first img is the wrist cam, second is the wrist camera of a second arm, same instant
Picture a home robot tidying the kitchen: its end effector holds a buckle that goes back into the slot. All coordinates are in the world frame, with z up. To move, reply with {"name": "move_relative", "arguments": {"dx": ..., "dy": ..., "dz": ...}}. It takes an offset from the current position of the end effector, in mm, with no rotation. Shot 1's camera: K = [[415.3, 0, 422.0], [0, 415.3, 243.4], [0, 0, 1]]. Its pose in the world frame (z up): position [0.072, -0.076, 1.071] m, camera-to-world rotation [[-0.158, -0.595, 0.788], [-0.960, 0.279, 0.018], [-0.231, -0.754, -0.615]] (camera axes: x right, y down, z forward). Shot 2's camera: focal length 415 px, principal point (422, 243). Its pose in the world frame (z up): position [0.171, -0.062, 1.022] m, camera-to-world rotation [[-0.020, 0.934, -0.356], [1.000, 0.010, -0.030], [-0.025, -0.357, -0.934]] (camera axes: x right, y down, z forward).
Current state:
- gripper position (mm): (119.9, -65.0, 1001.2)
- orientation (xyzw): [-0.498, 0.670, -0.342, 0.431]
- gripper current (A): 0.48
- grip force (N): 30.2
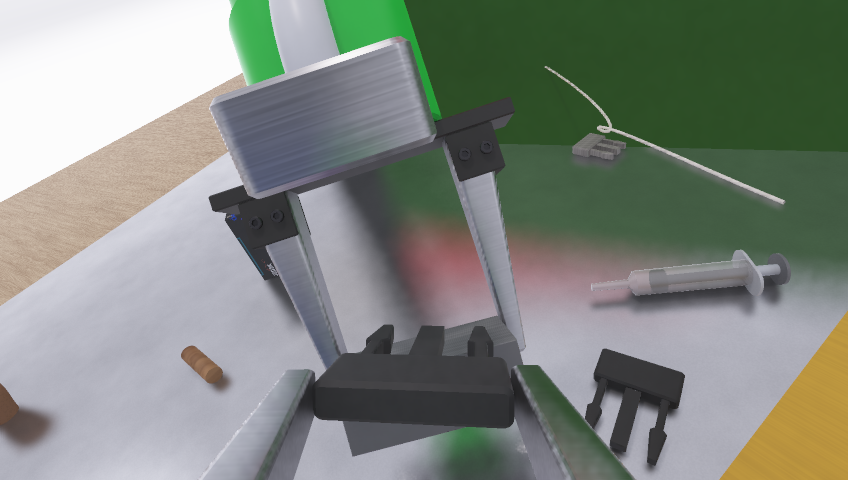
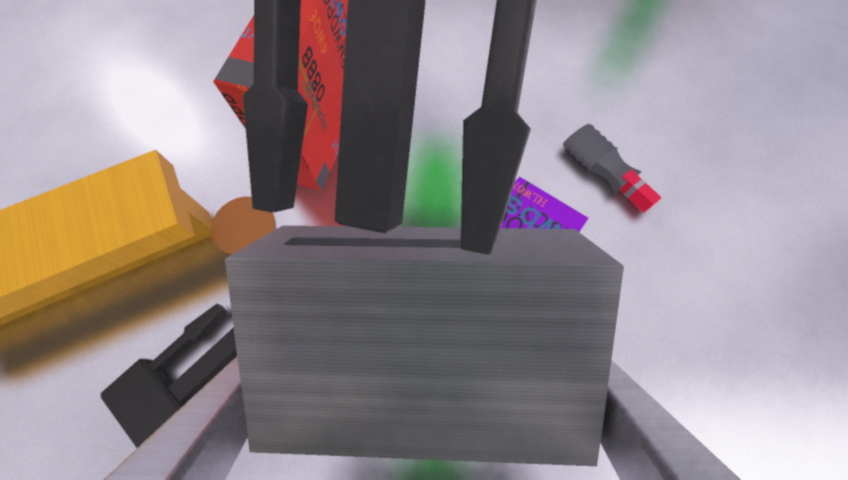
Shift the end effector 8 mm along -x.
{"name": "move_relative", "arguments": {"dx": -8.0, "dy": 0.0, "dz": 0.0}}
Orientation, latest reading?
[-0.498, 0.670, -0.342, 0.431]
